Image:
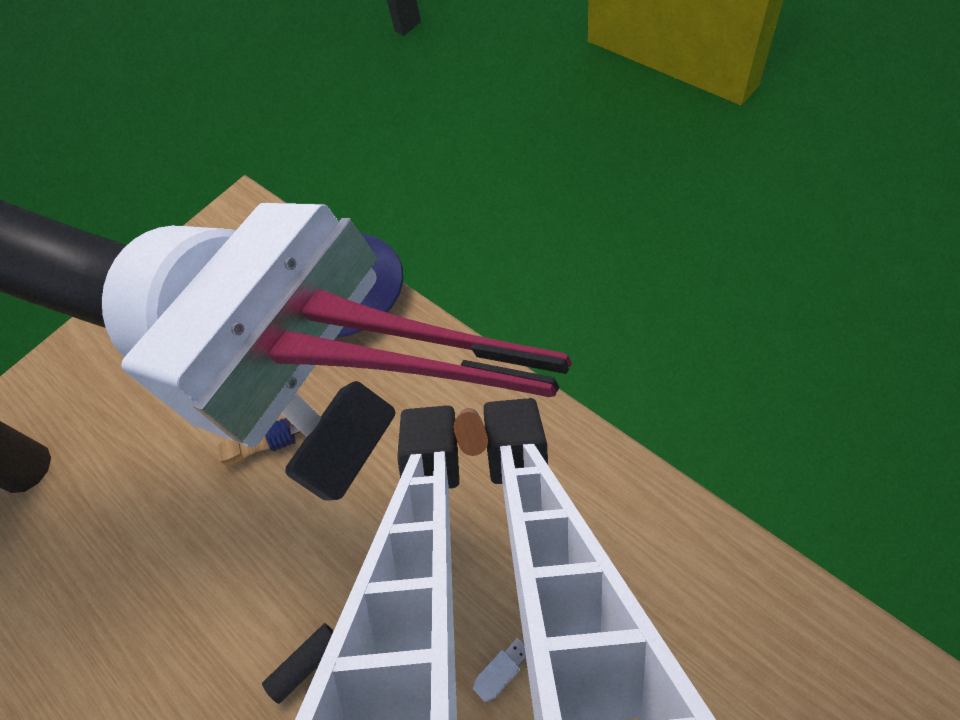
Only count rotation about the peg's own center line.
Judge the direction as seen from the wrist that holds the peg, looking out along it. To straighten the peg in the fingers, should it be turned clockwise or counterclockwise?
clockwise
